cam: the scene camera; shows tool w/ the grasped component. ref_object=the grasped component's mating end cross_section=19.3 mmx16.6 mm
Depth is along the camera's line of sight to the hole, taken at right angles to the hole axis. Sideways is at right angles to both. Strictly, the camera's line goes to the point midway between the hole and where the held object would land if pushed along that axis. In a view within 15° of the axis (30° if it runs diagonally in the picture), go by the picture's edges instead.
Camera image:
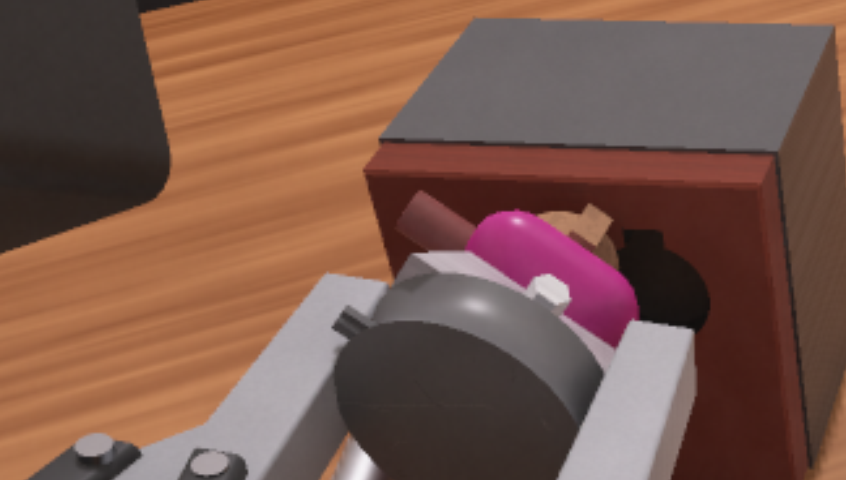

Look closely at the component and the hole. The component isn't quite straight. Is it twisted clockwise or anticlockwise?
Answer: clockwise
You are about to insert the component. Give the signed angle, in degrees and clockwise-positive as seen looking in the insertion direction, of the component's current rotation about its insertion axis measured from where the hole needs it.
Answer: +38.2°
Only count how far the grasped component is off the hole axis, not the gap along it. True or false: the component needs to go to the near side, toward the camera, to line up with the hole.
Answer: False
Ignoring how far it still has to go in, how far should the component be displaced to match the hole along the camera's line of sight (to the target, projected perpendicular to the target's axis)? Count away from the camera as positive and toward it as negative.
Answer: +1.5 mm
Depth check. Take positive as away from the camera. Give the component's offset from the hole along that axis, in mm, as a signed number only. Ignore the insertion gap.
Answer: -1.5
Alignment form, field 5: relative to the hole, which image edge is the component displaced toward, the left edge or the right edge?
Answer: Left edge
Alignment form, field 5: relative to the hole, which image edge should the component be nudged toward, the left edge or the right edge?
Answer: Right edge
